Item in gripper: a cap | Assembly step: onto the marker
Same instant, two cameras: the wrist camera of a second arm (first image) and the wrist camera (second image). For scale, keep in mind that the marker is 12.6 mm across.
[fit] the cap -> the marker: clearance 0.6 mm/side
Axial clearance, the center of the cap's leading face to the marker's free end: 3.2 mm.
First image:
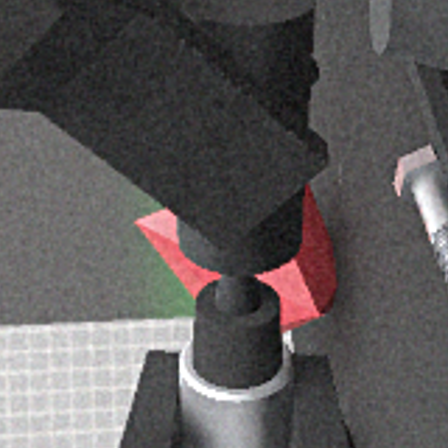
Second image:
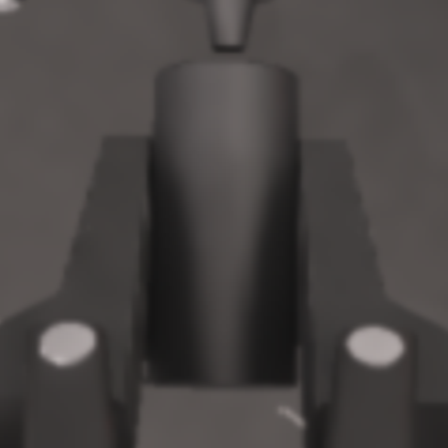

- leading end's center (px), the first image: (239, 240)
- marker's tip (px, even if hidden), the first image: (238, 260)
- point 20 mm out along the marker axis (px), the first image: (241, 123)
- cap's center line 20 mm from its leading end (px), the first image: (242, 100)
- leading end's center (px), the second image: (227, 77)
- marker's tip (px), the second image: (228, 49)
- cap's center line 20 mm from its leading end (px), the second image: (223, 259)
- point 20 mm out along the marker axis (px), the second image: (225, 229)
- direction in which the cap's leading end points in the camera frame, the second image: [0.02, -0.95, 0.31]
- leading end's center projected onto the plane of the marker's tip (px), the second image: (227, 49)
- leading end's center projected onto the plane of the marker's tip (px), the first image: (239, 260)
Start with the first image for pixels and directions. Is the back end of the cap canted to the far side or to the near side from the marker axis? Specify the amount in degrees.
0 degrees
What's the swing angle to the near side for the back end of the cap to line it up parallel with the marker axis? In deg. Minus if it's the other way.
0
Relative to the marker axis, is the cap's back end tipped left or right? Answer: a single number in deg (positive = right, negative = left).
0
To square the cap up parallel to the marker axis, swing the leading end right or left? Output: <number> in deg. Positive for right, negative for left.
0
